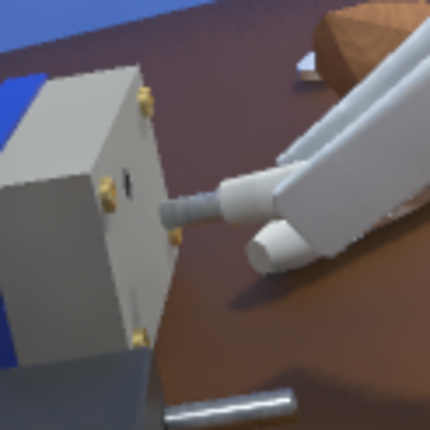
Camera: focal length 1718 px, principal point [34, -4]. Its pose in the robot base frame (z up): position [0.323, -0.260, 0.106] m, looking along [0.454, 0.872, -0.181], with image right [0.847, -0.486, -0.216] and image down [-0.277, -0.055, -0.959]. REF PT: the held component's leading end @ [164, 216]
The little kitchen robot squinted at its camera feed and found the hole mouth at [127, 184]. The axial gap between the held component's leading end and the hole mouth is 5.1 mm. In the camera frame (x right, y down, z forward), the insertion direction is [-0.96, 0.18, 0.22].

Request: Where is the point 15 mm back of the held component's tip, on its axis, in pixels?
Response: [255, 199]
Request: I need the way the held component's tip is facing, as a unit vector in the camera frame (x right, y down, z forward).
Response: [-0.90, 0.23, 0.38]
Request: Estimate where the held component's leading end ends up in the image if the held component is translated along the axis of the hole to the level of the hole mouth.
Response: [133, 221]
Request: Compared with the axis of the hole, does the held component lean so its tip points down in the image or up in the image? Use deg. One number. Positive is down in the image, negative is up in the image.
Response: 2
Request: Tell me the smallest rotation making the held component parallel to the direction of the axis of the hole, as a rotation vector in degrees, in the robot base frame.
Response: [3, 4, 9]
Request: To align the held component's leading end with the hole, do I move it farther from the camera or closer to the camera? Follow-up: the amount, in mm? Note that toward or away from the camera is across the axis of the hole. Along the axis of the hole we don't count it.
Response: Hard to tell from this view: somewhere between 3.0 mm closer and 10.0 mm farther. A closer look or another angle would help.
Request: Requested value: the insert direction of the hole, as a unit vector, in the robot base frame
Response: [-0.76, 0.65, 0.00]
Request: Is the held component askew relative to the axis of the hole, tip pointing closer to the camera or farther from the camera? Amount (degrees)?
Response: Unclear from this view: somewhere between 8° closer and 21° farther. A closer look or another angle would help.
